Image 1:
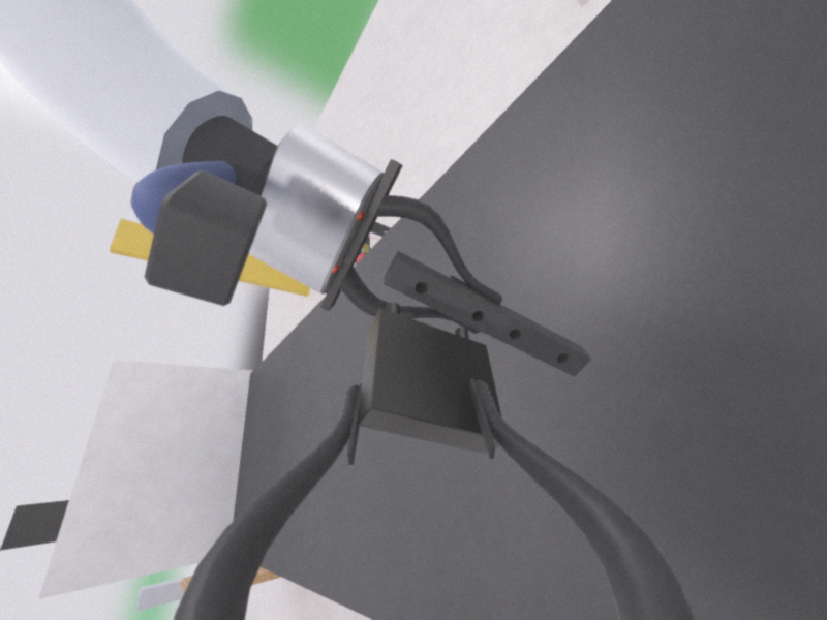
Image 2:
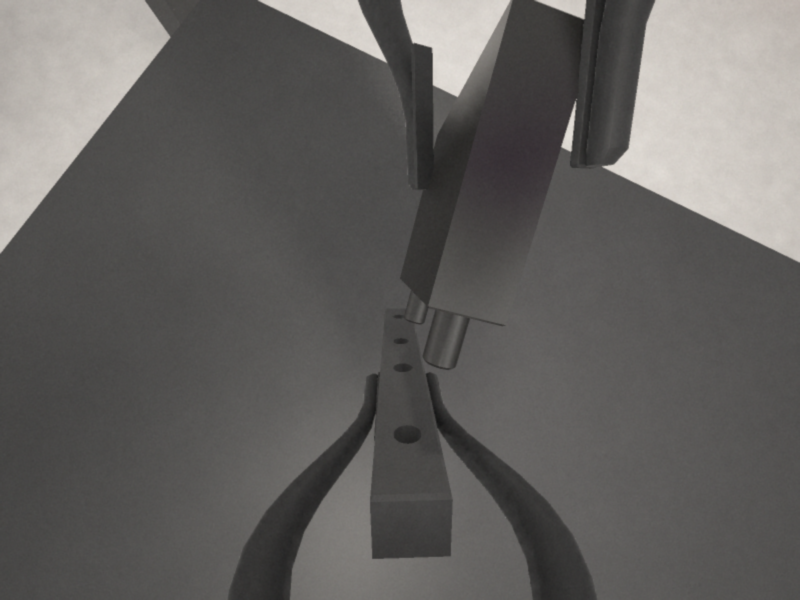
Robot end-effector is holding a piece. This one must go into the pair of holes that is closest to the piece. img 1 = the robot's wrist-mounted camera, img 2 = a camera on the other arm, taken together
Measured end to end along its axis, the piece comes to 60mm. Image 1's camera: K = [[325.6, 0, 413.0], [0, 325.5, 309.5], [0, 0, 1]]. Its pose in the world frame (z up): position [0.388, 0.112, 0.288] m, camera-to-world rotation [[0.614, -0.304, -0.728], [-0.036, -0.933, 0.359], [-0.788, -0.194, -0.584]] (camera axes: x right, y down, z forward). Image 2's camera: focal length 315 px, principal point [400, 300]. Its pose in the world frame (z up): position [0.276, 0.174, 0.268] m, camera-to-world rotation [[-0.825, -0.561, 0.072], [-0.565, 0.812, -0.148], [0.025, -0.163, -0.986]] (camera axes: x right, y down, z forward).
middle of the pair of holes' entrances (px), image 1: [450, 302]
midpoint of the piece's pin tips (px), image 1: [428, 319]
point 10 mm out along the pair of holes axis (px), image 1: [453, 310]
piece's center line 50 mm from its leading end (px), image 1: [433, 409]
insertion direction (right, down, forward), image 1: [-0.04, -0.45, 0.89]
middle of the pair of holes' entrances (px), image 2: [404, 394]
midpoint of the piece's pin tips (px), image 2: [423, 337]
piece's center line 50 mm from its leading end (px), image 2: [477, 140]
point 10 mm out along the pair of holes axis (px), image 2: [404, 366]
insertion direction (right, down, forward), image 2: [0.01, 0.97, 0.25]
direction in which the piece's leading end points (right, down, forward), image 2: [-0.25, 0.96, 0.12]
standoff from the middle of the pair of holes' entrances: 25.1 mm
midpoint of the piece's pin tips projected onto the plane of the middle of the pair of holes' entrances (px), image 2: [422, 422]
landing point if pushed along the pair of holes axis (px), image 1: [424, 297]
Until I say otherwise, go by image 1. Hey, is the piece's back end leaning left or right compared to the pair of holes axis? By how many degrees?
left, 6°
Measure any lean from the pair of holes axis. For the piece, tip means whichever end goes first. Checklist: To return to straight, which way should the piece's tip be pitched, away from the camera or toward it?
The tip should be pitched 16° away from the camera.
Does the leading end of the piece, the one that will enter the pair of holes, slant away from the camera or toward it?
toward
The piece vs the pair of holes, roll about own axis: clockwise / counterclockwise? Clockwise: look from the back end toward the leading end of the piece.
counterclockwise
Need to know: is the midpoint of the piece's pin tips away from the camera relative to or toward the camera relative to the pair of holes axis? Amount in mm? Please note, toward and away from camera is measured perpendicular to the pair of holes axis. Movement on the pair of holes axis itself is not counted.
toward, 6.9 mm
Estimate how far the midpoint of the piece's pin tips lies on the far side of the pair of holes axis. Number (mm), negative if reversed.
-6.9
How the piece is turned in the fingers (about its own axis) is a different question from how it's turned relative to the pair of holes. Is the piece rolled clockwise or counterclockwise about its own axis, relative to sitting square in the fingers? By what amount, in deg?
clockwise, 27°
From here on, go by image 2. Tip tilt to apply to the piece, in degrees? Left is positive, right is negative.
-15°
